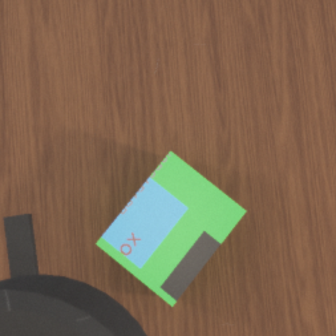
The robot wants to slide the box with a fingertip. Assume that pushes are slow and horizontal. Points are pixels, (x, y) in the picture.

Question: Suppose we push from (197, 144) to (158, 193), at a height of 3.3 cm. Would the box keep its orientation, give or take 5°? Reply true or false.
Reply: false
